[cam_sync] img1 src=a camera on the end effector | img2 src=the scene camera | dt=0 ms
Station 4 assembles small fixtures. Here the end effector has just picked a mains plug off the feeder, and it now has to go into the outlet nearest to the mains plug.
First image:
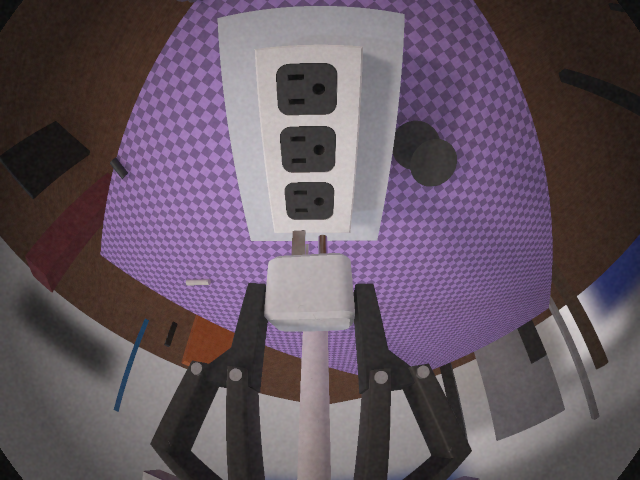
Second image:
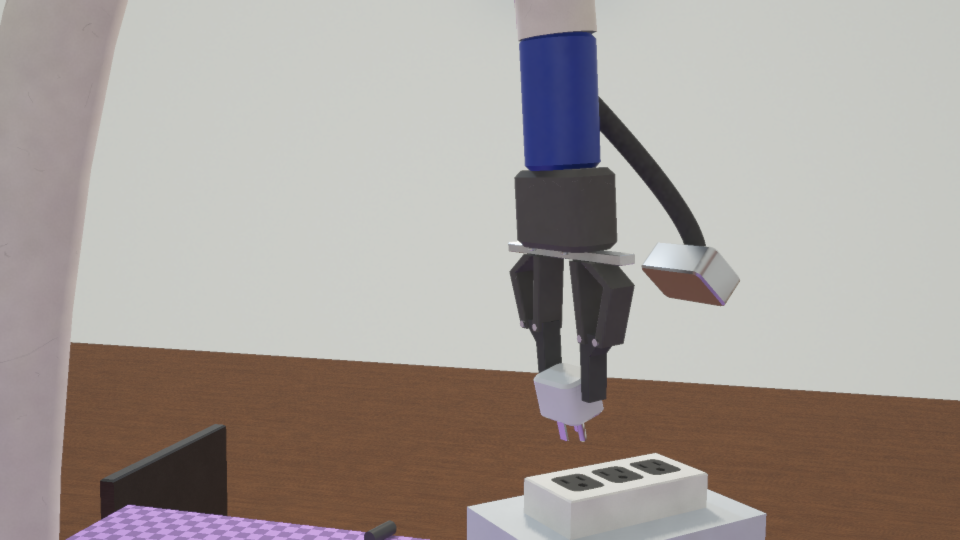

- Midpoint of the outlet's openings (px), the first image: (309, 202)
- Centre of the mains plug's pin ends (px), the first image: (311, 237)
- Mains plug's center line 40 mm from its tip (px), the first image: (311, 314)
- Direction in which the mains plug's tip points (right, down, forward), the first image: [-0.02, -0.84, 0.55]
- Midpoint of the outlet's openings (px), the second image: (577, 482)
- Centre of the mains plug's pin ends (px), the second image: (577, 437)
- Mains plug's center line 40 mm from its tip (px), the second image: (565, 381)
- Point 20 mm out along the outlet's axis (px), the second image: (578, 452)
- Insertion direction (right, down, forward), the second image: [-0.01, 0.99, 0.10]
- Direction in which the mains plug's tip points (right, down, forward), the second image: [0.21, 0.95, 0.25]
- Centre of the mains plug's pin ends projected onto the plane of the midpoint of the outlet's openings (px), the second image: (576, 483)
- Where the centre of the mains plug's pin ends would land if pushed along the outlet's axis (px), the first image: (312, 205)
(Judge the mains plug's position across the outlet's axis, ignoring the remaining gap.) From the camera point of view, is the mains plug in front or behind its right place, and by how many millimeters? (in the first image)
Behind, 2.2 mm
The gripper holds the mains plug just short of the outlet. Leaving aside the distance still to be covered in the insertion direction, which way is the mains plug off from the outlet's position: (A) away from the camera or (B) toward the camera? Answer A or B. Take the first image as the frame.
A
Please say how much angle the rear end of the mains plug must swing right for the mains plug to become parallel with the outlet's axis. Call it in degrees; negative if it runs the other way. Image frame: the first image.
-2
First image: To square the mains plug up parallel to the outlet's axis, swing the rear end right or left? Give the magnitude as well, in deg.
Left, 2 deg
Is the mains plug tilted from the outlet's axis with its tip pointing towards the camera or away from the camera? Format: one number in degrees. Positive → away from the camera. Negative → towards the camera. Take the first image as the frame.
-16
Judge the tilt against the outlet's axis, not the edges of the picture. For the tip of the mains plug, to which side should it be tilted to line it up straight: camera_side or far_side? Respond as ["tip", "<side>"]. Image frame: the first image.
["tip", "far_side"]
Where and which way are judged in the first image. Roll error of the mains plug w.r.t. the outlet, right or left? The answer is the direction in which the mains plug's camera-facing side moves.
Left
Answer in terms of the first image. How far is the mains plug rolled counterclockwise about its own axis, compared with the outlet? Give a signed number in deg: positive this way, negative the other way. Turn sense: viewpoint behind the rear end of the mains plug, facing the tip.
5
